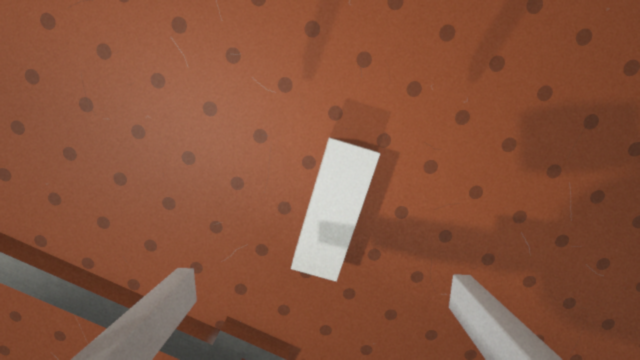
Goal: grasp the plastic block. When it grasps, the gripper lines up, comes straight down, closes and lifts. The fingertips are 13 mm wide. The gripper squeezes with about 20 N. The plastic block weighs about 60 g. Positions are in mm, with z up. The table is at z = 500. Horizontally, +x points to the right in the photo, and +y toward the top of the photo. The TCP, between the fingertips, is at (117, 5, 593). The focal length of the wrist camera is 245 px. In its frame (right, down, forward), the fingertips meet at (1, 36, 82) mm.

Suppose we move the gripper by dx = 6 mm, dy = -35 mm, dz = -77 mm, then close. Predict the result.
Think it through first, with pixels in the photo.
Open fingertips: (268, 261) and (397, 264)
Their height above the table: 16 mm
Way in: clear.
The fingers overlap it by 10 mm from their tips.
Width at the pads: 30 mm
Once gripped, the pads press on it head-on.
Weight: about 60 g
Center of mass: (332, 207), 39 mm horizontally from the middle of where it's gripped
The pads can hold that.
Answer: It's held firmly, and lifts cleanly.

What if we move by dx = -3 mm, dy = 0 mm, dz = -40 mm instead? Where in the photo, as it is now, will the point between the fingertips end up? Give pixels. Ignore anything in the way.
(317, 237)

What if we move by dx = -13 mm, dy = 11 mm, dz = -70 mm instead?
(301, 199)

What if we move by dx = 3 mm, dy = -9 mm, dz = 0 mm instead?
(330, 312)

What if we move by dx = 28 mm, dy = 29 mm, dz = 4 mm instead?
(416, 211)
